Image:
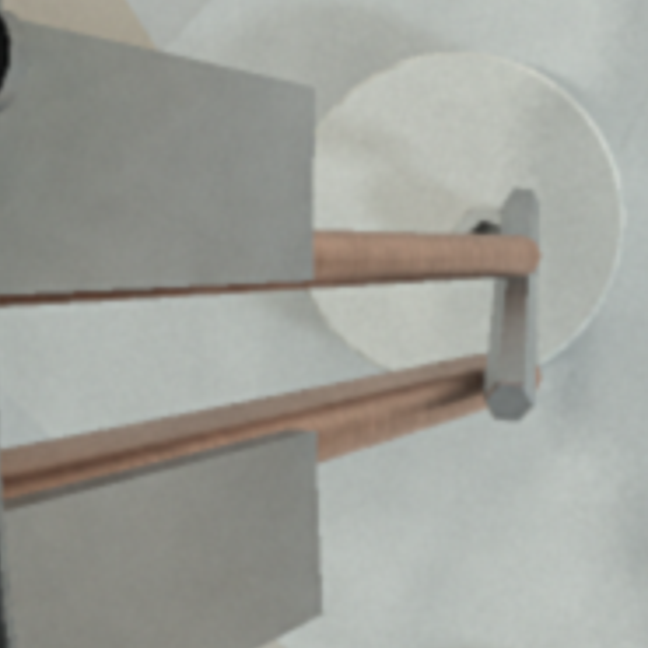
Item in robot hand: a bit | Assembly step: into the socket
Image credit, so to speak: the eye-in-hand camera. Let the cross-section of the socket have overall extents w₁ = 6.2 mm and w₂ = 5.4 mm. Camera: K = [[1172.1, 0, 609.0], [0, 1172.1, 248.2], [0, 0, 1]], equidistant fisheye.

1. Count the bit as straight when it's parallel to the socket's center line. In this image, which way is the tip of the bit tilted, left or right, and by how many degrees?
Right, 4 degrees
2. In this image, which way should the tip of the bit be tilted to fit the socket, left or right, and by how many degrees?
Left, 4 degrees
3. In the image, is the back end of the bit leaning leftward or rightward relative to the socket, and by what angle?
Leftward, 4°
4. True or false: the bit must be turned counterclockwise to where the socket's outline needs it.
False
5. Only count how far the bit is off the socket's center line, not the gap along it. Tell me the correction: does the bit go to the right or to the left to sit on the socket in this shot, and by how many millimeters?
To the left, 5.3 millimeters
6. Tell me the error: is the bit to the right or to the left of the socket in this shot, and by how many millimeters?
To the right, 5.3 millimeters
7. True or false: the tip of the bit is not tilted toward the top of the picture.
False
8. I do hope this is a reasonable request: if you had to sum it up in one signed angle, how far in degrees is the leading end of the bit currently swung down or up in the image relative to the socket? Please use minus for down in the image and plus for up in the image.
+22°
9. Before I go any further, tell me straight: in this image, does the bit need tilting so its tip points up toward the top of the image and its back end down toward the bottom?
No
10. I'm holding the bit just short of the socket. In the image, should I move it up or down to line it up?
down
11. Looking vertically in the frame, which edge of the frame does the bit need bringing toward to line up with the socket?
The bottom edge
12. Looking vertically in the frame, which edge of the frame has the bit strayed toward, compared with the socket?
The top edge
